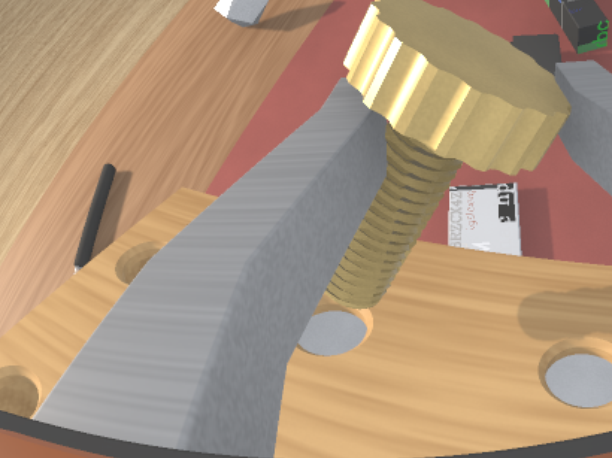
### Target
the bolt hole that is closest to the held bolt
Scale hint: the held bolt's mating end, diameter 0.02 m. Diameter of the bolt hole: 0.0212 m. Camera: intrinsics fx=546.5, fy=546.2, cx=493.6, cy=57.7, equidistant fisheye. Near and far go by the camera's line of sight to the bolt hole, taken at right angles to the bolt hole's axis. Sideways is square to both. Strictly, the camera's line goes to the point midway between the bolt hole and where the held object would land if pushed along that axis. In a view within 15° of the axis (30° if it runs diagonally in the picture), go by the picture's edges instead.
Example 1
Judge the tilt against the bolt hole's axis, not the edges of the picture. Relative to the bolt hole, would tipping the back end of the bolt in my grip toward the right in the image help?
No
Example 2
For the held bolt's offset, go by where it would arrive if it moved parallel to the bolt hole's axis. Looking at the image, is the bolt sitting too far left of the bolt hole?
No
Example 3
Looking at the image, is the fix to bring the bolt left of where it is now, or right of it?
The fix is to bring it left.
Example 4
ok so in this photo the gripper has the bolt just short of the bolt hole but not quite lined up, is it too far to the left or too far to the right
too far to the right
